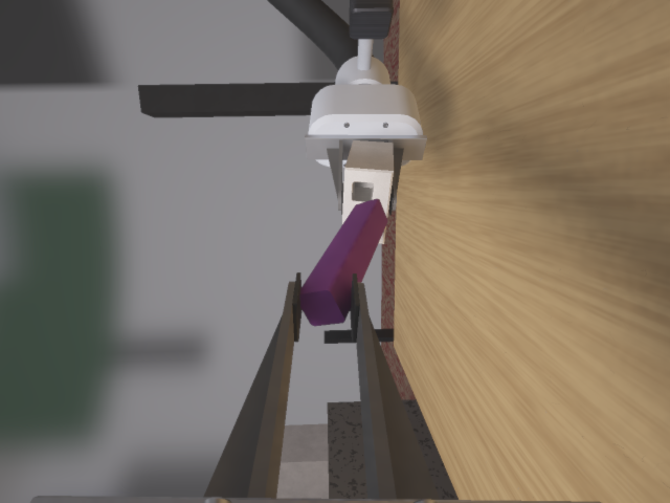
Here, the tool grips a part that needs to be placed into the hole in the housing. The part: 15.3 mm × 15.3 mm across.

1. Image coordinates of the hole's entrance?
(362, 192)
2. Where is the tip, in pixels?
(371, 213)
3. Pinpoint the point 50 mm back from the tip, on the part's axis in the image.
(344, 263)
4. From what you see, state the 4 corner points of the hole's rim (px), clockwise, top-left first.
(352, 181), (373, 183), (371, 202), (351, 200)
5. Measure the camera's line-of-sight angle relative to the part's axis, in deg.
29°
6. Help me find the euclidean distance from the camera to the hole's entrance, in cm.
26.2 cm
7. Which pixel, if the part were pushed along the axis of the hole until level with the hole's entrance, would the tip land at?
(375, 169)
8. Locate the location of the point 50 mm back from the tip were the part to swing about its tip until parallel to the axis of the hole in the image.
(365, 267)
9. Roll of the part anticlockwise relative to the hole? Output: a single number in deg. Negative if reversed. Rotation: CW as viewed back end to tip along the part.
27
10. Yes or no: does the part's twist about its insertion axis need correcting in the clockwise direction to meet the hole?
Yes
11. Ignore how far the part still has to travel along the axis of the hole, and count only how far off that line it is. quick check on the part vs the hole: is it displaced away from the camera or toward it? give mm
toward the camera, 19.0 mm
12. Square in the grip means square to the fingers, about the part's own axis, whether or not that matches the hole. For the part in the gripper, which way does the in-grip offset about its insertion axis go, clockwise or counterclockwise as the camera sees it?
counterclockwise
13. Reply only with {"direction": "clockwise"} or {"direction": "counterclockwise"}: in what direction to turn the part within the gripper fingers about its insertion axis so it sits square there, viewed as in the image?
{"direction": "clockwise"}
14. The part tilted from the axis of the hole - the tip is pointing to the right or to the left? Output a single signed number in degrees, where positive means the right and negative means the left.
11
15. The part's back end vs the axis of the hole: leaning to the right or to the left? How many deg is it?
Left, 11°
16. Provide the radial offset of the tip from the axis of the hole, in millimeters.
20.4 mm
